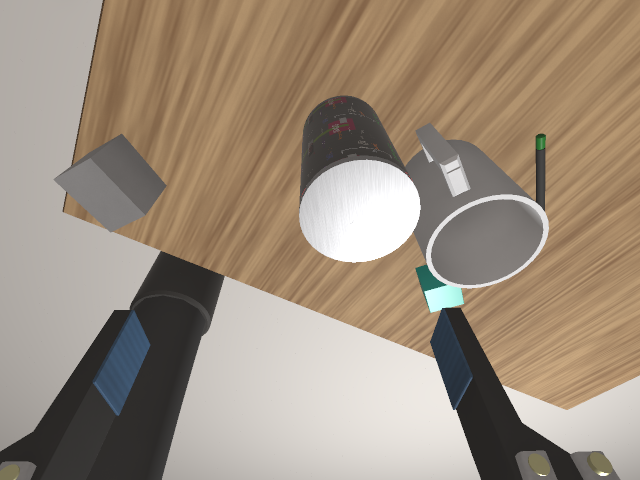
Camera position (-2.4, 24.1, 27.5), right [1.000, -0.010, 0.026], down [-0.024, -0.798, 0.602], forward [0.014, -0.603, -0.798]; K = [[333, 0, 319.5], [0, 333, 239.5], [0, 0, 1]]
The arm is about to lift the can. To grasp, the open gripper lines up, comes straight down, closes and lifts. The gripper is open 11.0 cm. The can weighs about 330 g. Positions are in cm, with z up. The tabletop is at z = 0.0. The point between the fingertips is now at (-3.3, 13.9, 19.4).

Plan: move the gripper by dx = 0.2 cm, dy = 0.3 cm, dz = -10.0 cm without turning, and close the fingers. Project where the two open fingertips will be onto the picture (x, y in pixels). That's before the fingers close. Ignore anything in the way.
(209, 191) and (390, 191)

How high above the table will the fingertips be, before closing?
9.4 cm

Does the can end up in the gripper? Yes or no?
No

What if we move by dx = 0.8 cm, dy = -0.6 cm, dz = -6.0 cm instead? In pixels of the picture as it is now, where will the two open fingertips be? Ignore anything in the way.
(207, 241) and (414, 241)

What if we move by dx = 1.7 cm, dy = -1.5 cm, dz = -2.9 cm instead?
(213, 297) and (445, 296)

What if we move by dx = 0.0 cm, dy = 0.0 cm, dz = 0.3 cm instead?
(139, 335) and (438, 332)

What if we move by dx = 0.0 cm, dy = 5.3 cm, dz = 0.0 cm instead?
(79, 205) and (472, 206)

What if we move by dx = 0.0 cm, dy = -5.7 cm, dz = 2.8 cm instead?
(162, 471) and (428, 465)

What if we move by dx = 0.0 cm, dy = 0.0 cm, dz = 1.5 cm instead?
(124, 364) and (448, 361)

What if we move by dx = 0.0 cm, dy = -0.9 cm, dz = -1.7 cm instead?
(165, 309) and (419, 308)

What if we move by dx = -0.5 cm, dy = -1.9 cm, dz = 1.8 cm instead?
(125, 403) and (427, 398)
